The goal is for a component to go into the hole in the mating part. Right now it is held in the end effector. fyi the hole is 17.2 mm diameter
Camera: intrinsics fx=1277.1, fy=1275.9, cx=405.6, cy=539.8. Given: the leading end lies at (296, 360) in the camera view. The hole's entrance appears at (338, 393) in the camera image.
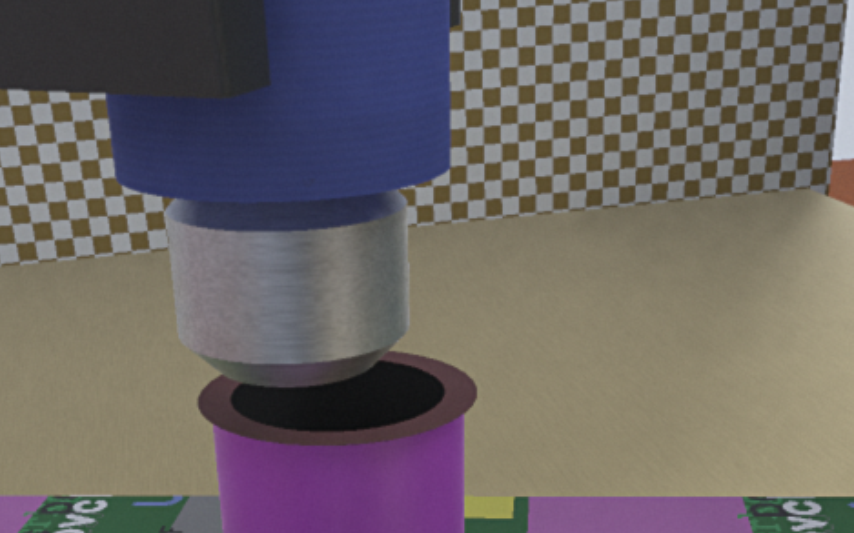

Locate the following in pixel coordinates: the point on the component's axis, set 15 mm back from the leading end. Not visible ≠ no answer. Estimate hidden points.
(283, 152)
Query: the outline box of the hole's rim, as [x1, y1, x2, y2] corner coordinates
[230, 358, 444, 432]
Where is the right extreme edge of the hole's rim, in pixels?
(444, 388)
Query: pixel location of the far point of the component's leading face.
(296, 336)
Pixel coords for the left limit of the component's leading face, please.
(216, 363)
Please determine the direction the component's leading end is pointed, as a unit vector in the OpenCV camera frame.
[0.02, 0.89, 0.45]
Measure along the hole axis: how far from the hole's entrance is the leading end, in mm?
5 mm
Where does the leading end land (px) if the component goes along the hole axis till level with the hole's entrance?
(300, 420)
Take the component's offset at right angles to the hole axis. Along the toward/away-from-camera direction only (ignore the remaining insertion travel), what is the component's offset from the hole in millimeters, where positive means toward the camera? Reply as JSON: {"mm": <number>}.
{"mm": 6}
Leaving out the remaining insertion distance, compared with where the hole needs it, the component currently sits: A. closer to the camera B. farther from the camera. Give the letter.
A
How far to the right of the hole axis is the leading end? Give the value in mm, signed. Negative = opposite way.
-3
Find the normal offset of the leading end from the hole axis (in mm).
6 mm
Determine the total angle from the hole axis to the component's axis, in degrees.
0°
